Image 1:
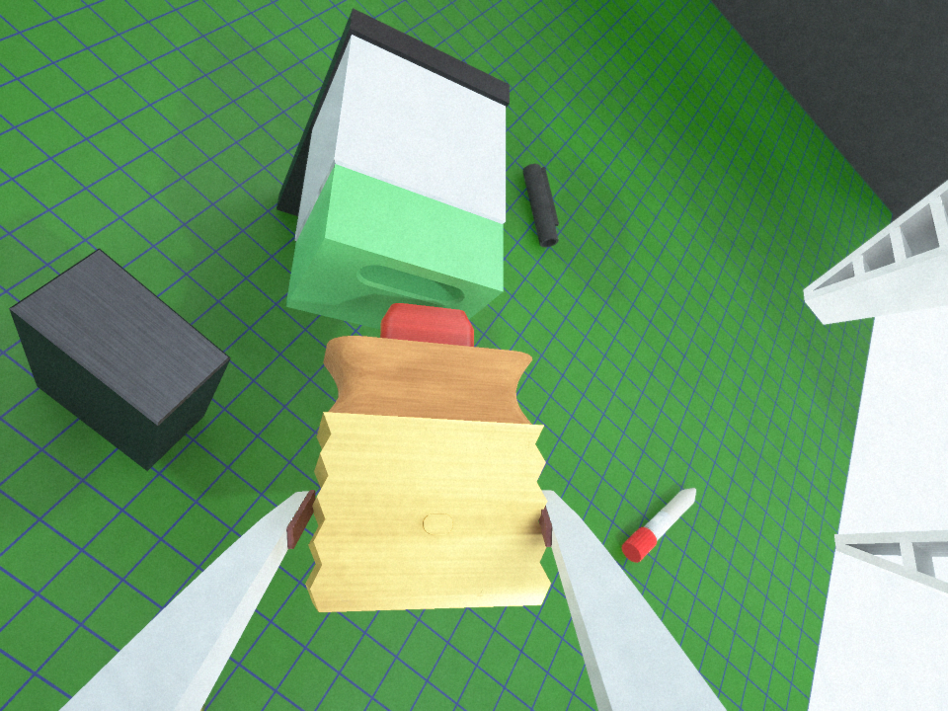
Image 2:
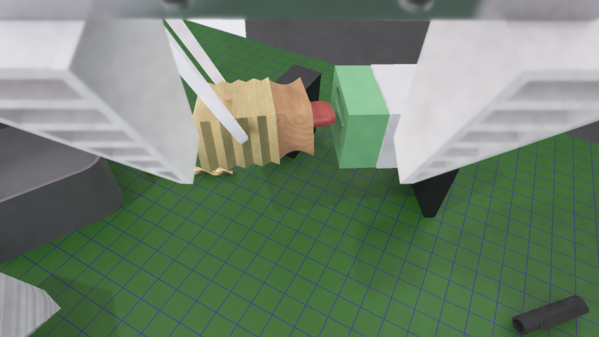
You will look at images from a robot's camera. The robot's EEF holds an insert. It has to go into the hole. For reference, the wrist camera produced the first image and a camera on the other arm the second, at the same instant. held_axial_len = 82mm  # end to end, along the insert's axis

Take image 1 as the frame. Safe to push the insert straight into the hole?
Not yet. Swing the insert's rear end 4° closer to the camera, pivoting on its leading end. Twist it 12° clockwise, as seen from its rear end. Move the insert 5 mm left and 3 mm closer to the camera. Then push it straight in.
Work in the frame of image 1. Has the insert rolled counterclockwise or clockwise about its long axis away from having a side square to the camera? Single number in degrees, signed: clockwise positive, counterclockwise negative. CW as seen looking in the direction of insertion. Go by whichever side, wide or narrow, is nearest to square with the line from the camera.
12
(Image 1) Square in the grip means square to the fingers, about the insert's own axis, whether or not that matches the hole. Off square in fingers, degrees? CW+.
+16°
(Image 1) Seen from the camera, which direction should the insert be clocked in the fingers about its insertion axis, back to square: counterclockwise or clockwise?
counterclockwise
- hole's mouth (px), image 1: [412, 286]
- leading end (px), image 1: [428, 310]
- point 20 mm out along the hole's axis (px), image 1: [407, 347]
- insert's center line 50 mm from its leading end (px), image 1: [425, 478]
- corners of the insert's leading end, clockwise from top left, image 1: [392, 302], [466, 310], [461, 317], [389, 309]
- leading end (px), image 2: [331, 112]
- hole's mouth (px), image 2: [339, 105]
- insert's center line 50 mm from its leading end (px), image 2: [253, 120]
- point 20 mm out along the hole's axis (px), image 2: [309, 105]
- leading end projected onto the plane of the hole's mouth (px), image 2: [341, 111]
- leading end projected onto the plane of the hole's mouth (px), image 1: [429, 292]
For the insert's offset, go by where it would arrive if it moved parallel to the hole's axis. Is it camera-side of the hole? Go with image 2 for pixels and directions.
Yes.
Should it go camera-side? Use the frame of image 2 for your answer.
No.
